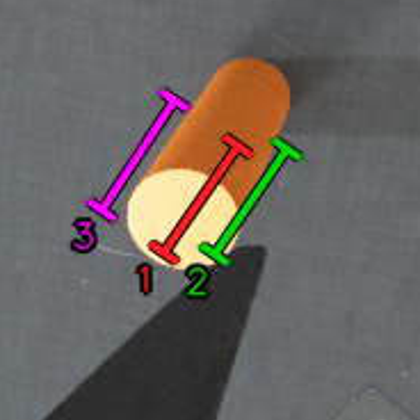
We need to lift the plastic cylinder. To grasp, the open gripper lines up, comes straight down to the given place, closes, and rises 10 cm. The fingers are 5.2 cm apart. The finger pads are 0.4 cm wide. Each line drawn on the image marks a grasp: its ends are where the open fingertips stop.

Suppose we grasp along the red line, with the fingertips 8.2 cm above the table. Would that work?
Yes
